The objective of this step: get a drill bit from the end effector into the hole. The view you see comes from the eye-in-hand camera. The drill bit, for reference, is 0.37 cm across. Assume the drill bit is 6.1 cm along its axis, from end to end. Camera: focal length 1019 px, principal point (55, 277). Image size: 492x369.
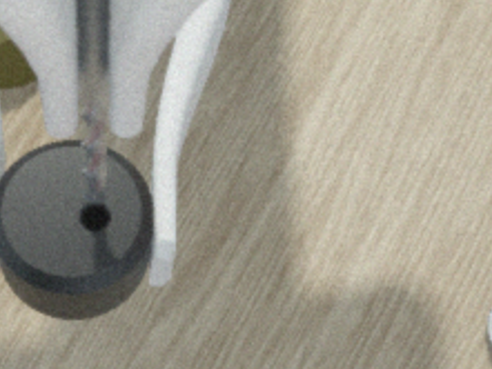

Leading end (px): (94, 198)
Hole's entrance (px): (95, 216)
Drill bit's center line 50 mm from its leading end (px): (92, 25)
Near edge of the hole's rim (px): (95, 229)
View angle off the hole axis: 21°
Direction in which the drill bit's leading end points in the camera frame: [0.04, 0.31, 0.95]
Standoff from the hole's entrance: 1 mm
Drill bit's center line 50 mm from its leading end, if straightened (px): (92, 25)
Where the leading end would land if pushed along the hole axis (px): (94, 201)
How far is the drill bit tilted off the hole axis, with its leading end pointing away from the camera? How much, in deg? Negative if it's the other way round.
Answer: 0
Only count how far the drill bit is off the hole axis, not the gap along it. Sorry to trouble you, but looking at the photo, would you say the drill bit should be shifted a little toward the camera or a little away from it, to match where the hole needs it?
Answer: toward
